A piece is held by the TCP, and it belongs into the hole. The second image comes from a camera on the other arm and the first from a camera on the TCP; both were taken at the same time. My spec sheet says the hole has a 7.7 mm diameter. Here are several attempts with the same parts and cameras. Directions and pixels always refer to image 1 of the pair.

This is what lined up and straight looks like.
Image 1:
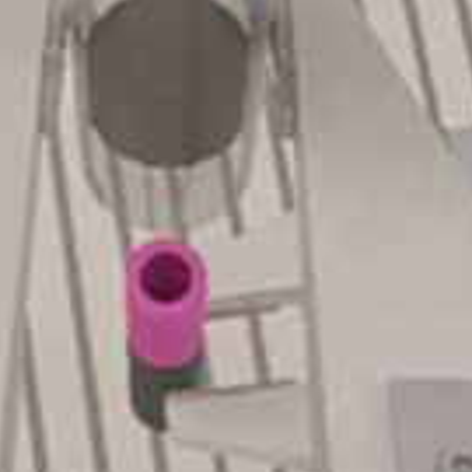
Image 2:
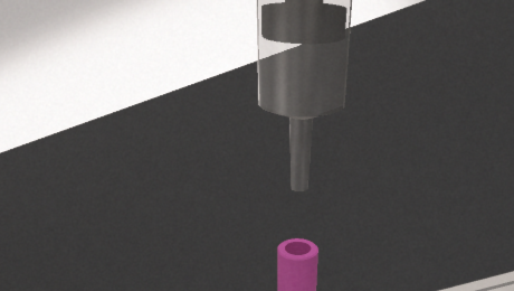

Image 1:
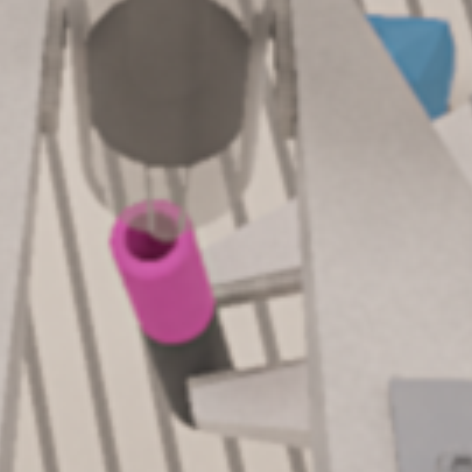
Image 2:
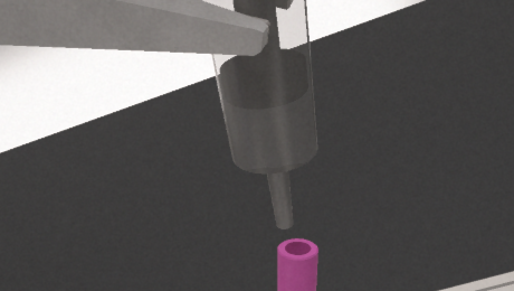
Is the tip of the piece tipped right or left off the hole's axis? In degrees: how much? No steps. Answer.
Left, 7 degrees
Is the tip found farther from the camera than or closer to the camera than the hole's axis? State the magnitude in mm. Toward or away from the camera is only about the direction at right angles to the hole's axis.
Closer, 4.1 mm

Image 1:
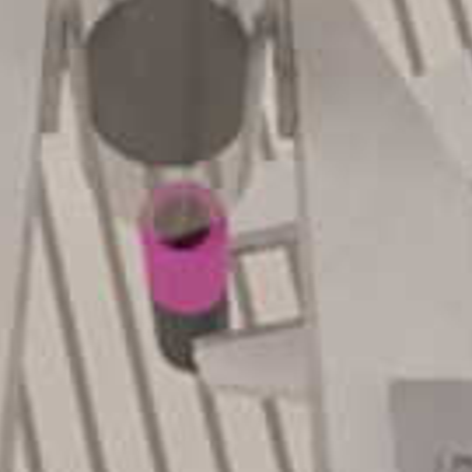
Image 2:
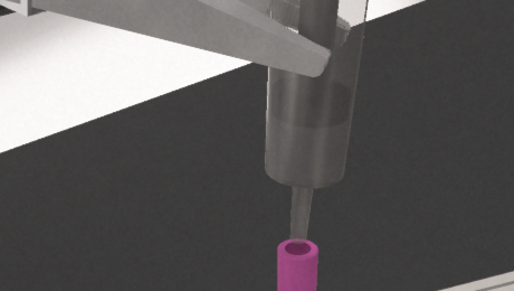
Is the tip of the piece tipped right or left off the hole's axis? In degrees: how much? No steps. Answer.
Left, 3 degrees
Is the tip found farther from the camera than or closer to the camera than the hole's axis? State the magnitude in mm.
Closer, 0.3 mm

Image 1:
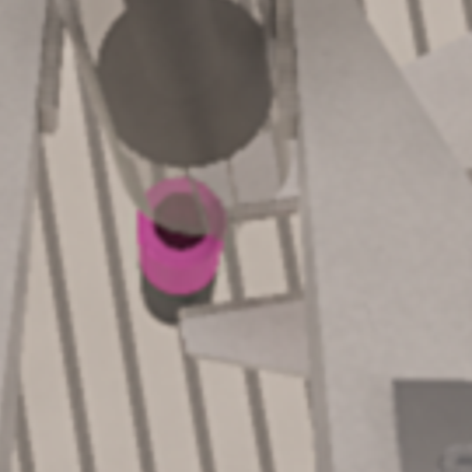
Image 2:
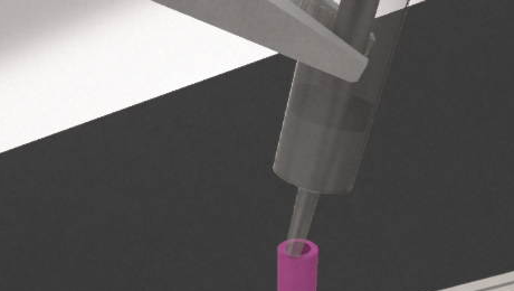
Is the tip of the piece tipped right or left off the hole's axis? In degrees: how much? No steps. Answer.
Right, 7 degrees
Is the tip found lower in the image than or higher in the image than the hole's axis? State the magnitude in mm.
Lower, 0.7 mm
